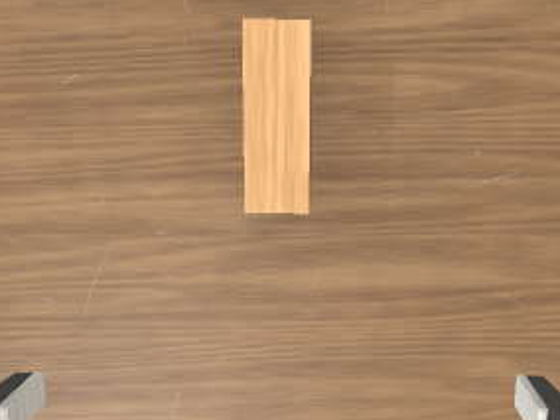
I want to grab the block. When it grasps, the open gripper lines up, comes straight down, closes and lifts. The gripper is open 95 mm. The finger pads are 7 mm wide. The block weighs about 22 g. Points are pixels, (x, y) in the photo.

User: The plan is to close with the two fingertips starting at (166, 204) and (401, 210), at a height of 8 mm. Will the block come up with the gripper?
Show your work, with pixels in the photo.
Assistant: Way in: clear.
The fingers overlap it by 13 mm from their tips.
Width at the pads: 23 mm
Once gripped, the pads press on it head-on.
Weight: about 22 g
Center of mass: (279, 118), 35 mm horizontally from the middle of where it's gripped
The pads can hold that.
Answer: Yes
